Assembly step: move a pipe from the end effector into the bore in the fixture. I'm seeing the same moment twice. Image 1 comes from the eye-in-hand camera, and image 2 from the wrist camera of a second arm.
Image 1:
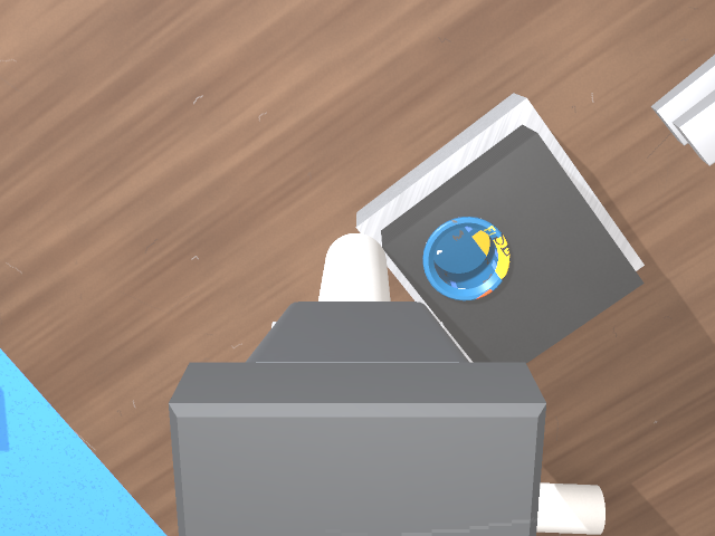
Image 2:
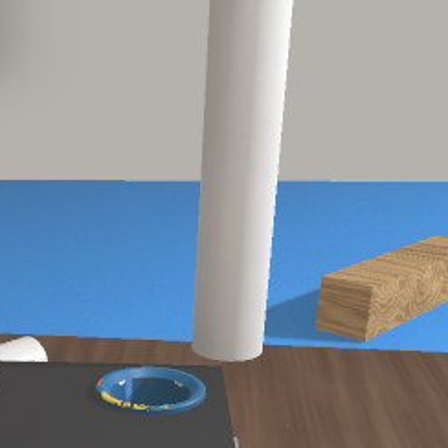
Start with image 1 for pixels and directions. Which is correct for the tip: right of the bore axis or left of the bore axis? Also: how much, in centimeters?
3.3 cm left
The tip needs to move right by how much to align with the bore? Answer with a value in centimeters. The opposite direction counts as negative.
3.3
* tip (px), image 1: [356, 262]
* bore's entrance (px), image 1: [466, 260]
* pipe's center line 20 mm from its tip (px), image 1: [355, 282]
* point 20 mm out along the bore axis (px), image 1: [475, 279]
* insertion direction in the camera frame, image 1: [0.01, -0.29, 0.96]
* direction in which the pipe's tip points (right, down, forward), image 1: [0.01, -0.29, 0.96]
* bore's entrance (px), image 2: [150, 386]
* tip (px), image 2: [226, 348]
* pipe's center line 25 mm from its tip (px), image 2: [233, 257]
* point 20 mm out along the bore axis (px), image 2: [152, 306]
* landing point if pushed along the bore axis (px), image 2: [226, 349]
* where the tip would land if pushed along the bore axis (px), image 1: [356, 262]
